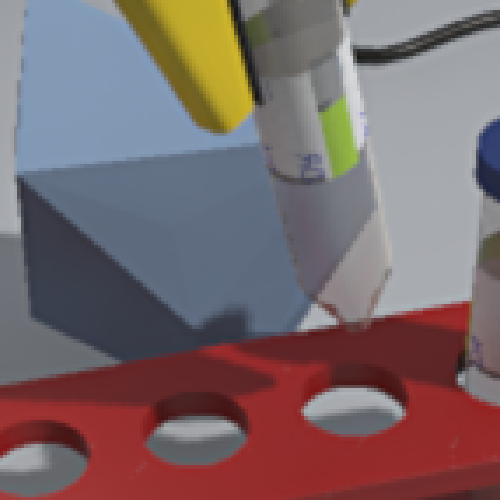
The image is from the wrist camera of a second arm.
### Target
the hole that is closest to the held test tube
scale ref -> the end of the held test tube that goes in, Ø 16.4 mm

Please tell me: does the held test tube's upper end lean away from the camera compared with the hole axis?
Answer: No
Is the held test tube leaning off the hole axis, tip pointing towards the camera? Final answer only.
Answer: No
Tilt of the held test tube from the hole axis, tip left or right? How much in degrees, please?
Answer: Right, 10°
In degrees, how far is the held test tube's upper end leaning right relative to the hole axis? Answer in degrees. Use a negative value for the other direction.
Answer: -10
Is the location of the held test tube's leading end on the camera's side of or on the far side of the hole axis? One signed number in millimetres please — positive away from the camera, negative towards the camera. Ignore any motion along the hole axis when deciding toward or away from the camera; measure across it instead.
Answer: +0.1
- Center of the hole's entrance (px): (353, 398)
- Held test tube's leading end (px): (357, 322)
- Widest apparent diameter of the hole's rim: 109 px
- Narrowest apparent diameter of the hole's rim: 73 px
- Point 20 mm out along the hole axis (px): (356, 313)
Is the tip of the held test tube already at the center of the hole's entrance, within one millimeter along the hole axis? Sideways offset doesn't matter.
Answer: No
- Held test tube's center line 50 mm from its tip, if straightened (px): (366, 72)
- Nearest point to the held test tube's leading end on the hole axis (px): (356, 322)
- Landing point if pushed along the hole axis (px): (354, 398)
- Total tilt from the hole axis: 15°
